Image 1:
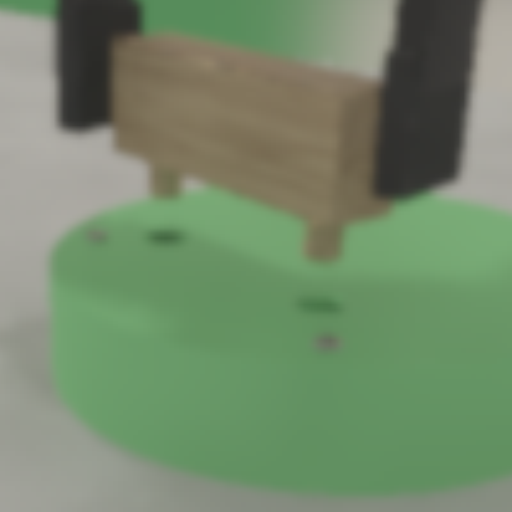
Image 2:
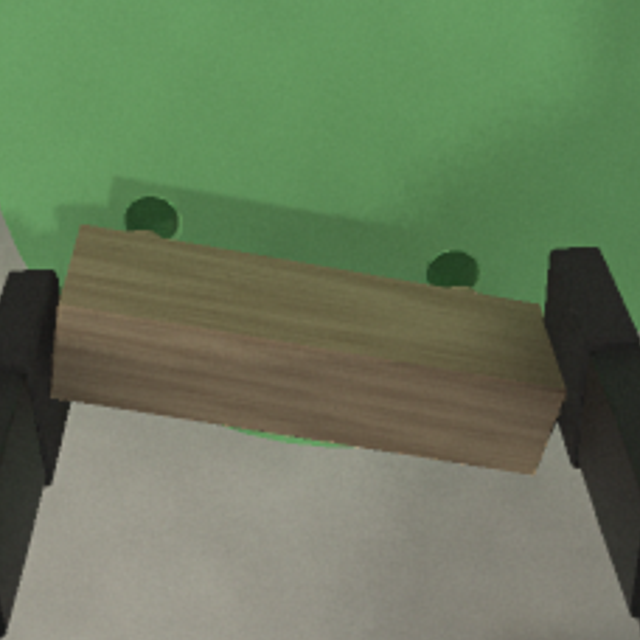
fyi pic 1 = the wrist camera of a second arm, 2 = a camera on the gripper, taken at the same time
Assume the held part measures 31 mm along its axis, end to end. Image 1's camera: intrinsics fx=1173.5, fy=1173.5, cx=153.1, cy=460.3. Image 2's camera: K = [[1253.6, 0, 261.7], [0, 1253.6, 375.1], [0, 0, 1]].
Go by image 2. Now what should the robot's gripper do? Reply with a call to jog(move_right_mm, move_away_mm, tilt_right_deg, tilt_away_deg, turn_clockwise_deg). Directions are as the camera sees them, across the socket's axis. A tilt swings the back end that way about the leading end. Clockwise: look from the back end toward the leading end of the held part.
jog(0.4, 0.1, 0, 0, 0)
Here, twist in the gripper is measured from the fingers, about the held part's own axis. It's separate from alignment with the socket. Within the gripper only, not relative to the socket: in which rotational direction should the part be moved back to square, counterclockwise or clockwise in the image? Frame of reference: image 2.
Counterclockwise
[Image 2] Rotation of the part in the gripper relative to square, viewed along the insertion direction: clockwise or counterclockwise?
Clockwise
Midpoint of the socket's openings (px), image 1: [237, 267]
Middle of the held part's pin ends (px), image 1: [238, 224]
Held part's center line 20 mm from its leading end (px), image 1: [242, 118]
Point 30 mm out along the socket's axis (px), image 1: [244, 110]
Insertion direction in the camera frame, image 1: [0.00, 0.88, 0.47]
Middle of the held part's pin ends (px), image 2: [302, 277]
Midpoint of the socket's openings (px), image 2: [304, 250]
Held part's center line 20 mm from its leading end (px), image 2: [305, 350]
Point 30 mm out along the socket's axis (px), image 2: [308, 356]
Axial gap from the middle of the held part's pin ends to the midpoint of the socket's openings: 8 mm
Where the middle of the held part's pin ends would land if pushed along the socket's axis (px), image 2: [301, 250]
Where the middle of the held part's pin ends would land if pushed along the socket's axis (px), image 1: [236, 266]
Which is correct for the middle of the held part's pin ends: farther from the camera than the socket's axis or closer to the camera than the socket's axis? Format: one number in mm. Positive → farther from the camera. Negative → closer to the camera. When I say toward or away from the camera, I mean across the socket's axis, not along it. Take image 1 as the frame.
0
